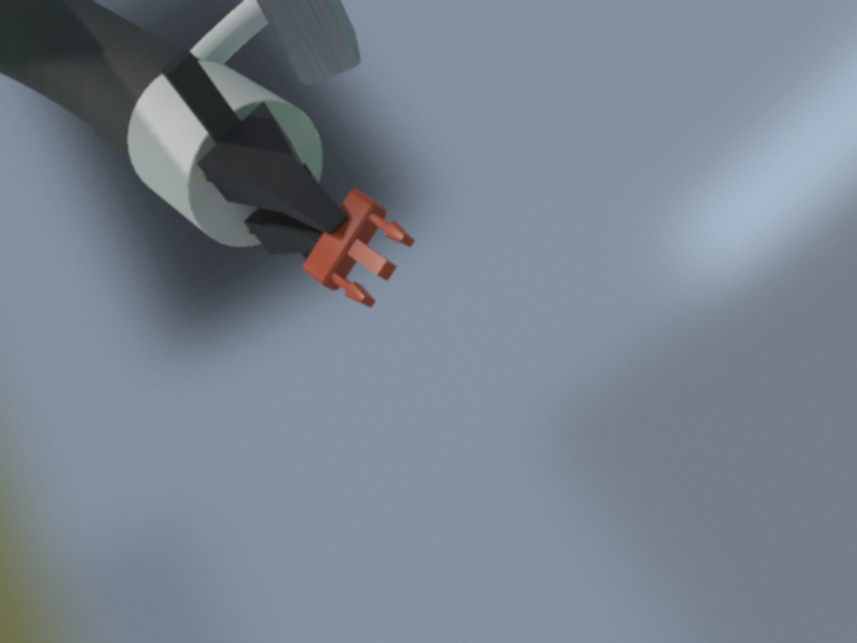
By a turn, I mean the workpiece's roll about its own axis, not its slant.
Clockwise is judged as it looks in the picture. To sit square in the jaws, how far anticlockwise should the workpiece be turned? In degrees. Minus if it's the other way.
-19

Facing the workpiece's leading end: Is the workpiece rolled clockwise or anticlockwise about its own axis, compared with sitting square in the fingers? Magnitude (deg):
anticlockwise, 19°

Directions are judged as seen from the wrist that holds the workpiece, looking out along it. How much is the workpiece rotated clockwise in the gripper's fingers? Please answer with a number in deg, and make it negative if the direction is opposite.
+19

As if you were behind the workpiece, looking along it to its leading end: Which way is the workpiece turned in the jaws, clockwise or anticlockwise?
clockwise
